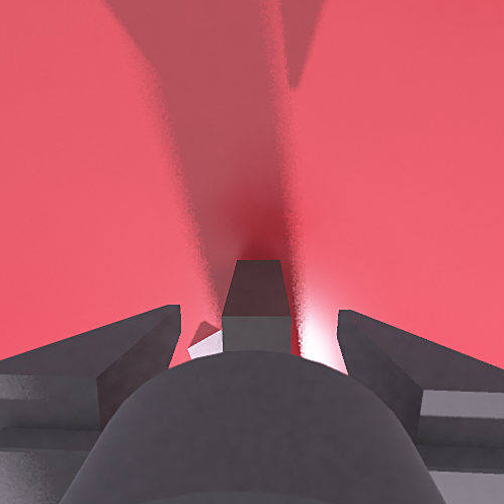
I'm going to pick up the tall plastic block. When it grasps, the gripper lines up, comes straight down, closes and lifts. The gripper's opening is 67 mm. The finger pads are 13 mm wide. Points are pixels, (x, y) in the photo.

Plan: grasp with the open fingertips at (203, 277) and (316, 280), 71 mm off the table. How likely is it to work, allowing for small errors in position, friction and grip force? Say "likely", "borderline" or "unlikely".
likely
